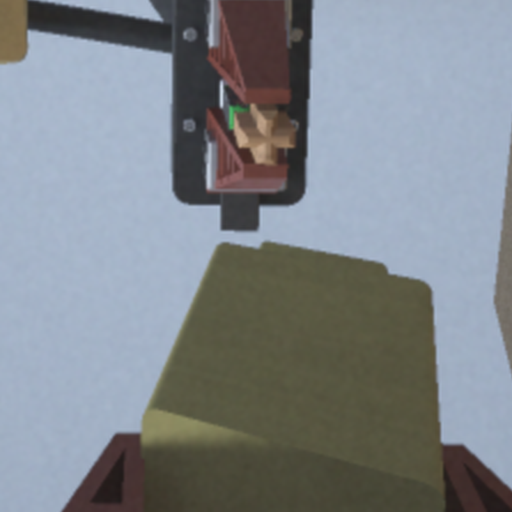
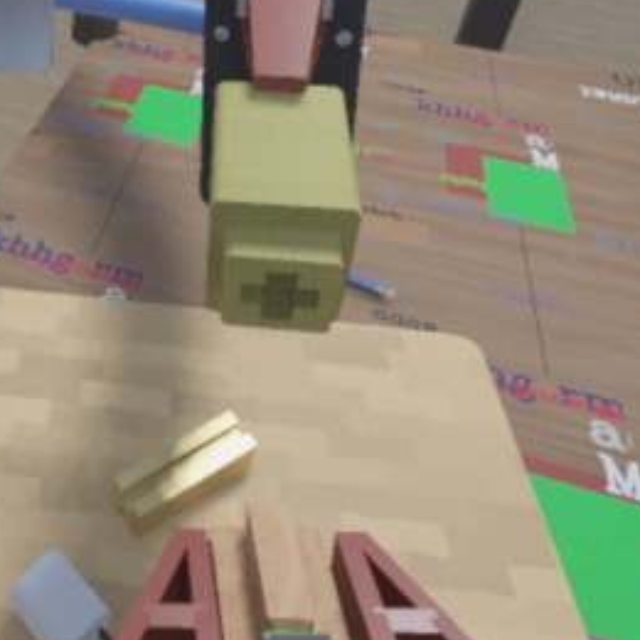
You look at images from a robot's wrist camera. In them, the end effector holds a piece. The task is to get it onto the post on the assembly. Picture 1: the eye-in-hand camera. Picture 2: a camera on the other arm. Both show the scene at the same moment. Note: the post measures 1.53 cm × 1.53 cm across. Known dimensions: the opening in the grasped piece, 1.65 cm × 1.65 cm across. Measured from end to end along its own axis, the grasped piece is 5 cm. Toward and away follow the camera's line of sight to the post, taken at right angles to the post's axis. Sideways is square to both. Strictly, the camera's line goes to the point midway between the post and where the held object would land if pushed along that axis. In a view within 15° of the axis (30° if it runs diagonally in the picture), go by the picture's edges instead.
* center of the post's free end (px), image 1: (268, 140)
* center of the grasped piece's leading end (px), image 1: (318, 304)
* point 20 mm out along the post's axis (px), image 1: (279, 165)
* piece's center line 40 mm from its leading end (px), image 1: (289, 473)
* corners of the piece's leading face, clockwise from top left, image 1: (260, 238), (389, 262), (377, 370), (254, 342)
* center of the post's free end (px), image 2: (261, 530)
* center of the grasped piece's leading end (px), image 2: (278, 296)
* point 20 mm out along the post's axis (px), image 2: (241, 426)
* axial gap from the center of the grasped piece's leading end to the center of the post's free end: 59 mm
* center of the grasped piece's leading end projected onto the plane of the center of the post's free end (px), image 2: (355, 540)
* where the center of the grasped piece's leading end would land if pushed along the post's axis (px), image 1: (272, 188)
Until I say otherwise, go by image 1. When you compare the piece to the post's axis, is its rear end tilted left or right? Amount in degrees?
left, 18.9°
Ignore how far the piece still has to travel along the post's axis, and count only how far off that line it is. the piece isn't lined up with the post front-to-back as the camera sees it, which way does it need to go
forward, toward the camera
